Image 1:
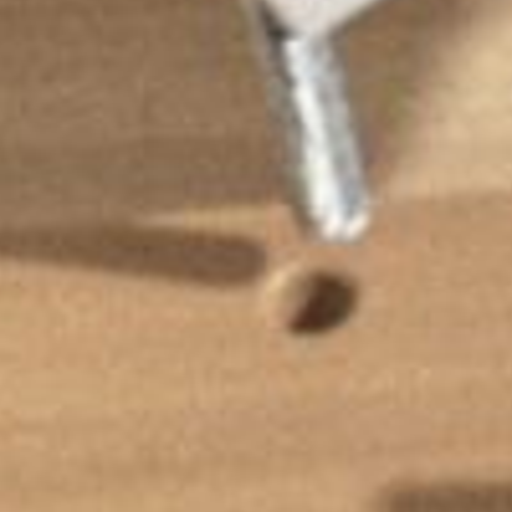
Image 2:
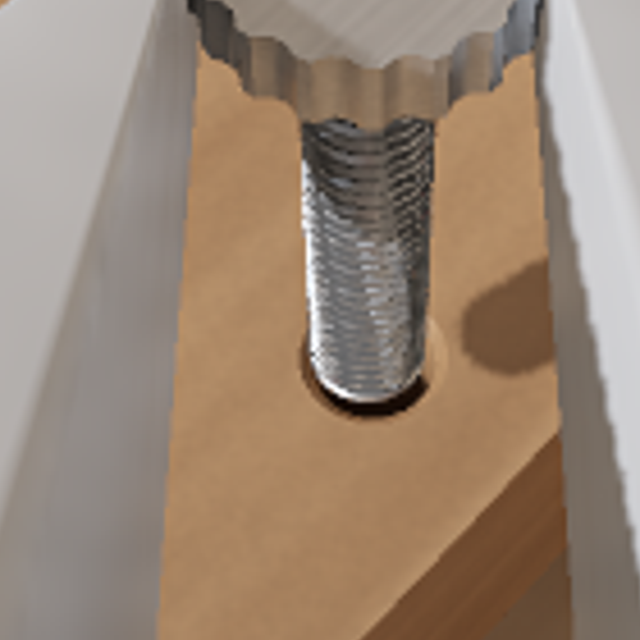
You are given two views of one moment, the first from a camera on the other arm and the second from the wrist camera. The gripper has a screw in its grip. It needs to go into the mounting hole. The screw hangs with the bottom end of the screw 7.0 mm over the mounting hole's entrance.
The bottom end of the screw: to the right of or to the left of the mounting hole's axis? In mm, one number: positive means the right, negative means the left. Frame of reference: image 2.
-0.3

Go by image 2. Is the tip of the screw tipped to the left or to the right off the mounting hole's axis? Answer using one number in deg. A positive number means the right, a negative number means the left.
0

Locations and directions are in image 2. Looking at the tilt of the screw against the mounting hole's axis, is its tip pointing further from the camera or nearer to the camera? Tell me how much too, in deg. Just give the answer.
0°

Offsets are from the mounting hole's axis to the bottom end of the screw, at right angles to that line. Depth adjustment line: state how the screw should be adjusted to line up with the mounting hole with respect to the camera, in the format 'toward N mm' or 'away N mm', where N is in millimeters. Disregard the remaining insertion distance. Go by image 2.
away 3.4 mm
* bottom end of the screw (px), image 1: (330, 213)
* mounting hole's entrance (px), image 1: (310, 297)
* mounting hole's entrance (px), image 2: (373, 357)
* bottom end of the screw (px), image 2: (367, 353)
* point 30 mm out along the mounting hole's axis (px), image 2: (375, 38)
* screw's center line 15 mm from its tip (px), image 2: (367, 201)
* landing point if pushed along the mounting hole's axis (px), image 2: (367, 412)
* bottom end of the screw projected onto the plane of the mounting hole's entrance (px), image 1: (344, 276)

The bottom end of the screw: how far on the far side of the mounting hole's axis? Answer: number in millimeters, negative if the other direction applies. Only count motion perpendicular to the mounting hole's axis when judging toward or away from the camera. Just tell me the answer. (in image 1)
1.5

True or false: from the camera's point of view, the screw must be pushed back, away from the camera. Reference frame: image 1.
False
